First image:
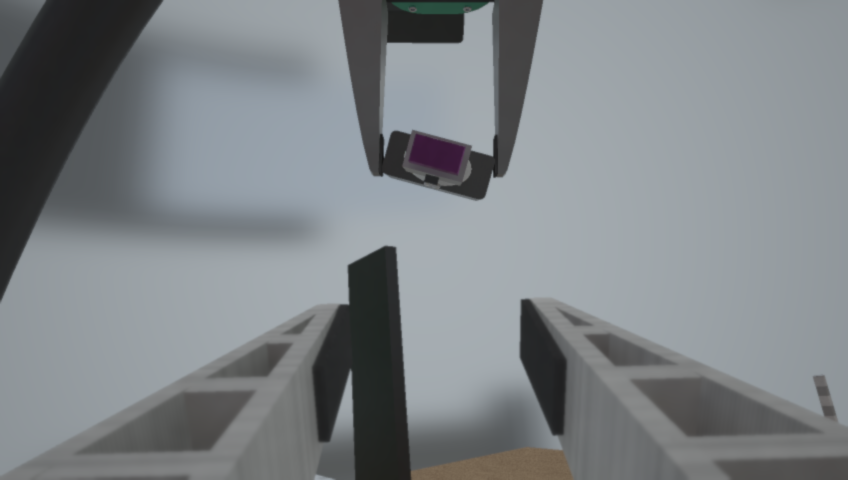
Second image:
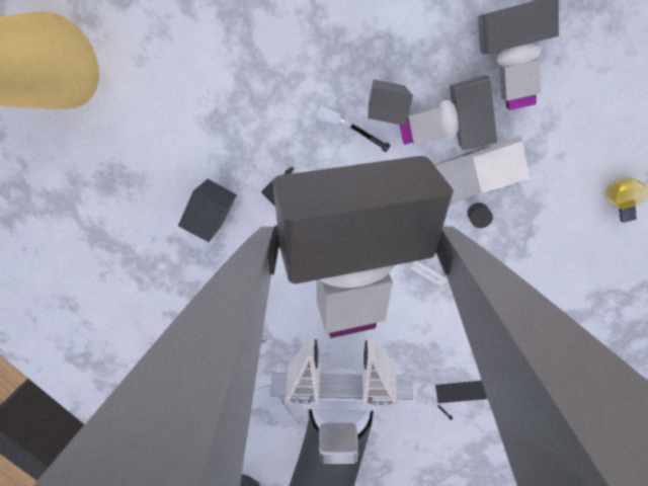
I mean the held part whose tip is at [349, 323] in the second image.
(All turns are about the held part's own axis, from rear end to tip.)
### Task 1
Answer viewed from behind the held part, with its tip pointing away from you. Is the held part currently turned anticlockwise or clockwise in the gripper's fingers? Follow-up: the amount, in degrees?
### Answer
Anticlockwise, 15 degrees
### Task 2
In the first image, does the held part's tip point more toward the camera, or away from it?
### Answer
Toward
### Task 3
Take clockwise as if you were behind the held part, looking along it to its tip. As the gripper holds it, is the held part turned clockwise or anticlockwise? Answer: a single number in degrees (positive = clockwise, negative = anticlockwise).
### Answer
-15
